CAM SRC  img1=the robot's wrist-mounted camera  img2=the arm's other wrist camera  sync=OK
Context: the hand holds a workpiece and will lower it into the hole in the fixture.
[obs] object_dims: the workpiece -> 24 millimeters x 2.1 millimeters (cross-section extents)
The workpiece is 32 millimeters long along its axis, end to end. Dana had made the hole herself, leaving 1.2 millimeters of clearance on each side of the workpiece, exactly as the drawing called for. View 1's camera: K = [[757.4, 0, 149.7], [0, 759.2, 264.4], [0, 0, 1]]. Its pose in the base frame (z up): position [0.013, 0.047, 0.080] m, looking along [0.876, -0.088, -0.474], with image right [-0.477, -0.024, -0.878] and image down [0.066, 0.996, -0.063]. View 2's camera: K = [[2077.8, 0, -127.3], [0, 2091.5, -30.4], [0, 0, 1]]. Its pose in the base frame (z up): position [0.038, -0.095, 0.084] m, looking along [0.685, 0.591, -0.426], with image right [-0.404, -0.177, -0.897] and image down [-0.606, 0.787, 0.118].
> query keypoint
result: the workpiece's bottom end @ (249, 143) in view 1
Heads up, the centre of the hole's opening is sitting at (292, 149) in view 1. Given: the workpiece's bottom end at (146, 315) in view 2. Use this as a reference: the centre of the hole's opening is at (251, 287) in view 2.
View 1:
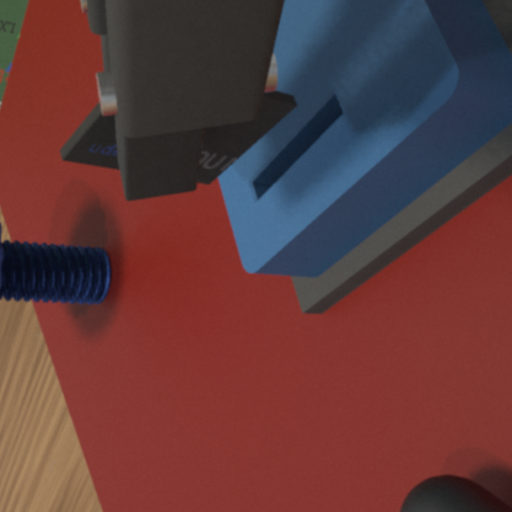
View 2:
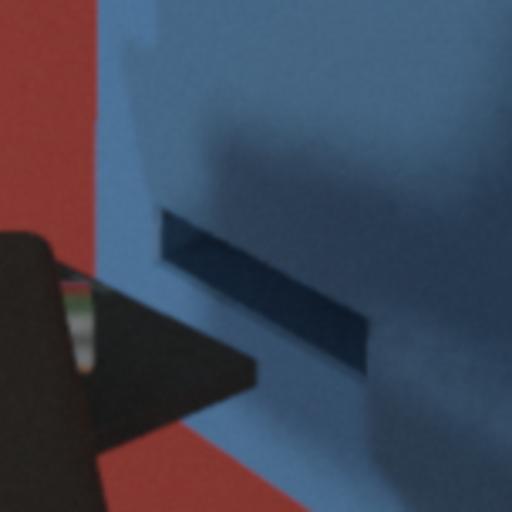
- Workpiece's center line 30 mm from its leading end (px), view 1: (108, 112)
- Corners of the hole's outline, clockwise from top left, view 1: (333, 92), (341, 112), (255, 200), (250, 181)
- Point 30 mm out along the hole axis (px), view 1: (147, 125)
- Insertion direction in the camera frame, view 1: [0.88, 0.06, 0.47]
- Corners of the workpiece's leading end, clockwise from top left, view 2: (46, 252), (259, 358), (260, 385), (47, 277)
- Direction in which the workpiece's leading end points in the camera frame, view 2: [0.83, -0.22, 0.52]
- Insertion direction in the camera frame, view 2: [0.90, -0.12, 0.43]
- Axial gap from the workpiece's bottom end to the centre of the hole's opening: 9.7 mm
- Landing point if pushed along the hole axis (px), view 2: (253, 291)
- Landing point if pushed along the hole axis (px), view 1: (293, 150)
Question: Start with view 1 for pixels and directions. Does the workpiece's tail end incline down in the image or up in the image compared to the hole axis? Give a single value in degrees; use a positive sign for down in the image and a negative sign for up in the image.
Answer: -2
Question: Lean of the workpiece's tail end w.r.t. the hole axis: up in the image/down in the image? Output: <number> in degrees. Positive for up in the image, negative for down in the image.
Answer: +2
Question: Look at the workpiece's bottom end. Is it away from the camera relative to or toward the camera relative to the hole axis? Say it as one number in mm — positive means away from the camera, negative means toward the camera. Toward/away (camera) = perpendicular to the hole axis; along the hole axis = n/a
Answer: -0.3
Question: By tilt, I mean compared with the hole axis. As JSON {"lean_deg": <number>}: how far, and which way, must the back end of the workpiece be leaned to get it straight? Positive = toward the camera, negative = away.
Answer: {"lean_deg": -8}
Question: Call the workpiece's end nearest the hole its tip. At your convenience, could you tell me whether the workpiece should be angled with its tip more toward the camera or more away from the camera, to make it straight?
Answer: Toward
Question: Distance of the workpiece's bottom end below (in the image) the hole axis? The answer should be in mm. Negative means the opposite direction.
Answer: +0.1
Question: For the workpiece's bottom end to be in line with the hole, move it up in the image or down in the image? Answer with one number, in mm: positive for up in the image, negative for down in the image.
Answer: +0.1
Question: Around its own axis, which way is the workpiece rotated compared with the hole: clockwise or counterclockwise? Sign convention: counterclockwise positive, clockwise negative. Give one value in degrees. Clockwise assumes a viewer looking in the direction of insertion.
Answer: -1
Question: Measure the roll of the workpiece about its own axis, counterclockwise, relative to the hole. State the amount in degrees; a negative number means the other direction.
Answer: -1
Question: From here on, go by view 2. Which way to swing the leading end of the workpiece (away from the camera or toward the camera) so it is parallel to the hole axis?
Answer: Toward
